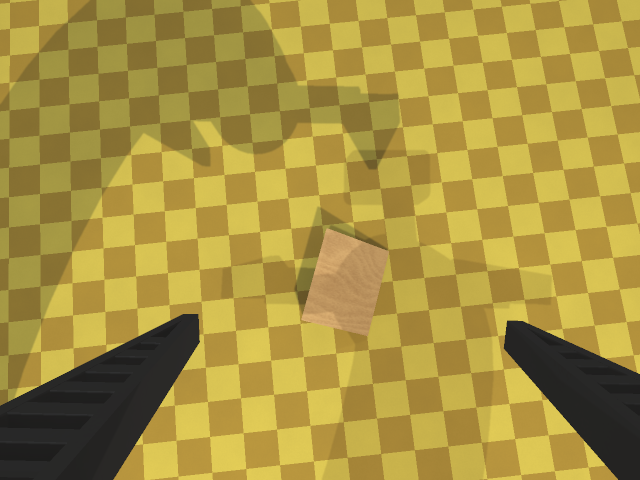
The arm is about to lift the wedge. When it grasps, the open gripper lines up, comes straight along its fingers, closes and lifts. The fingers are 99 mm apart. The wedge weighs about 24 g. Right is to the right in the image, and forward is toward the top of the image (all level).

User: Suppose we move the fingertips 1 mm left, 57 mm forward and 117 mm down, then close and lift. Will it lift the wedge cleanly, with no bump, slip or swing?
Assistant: No.
